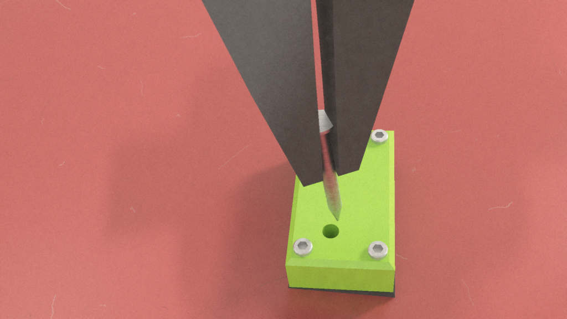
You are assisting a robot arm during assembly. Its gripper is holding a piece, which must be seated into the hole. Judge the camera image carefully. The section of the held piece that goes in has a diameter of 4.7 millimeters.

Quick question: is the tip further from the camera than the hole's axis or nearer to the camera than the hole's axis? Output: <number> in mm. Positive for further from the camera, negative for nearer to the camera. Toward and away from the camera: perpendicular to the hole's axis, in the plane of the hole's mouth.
1.0
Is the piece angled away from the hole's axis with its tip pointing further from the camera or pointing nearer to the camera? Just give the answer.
Nearer
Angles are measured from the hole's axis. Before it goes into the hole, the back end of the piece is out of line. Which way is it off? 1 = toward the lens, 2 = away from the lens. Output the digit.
2
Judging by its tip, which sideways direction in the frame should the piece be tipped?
Left
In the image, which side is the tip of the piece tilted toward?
Right
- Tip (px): (337, 220)
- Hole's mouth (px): (330, 231)
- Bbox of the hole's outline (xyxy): [322, 224, 339, 238]
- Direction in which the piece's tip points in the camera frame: [0.19, 0.73, 0.66]
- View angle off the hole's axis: 33°
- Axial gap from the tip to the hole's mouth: 4.9 mm
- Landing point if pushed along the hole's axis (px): (338, 228)
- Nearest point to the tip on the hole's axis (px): (330, 223)
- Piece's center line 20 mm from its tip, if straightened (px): (335, 183)
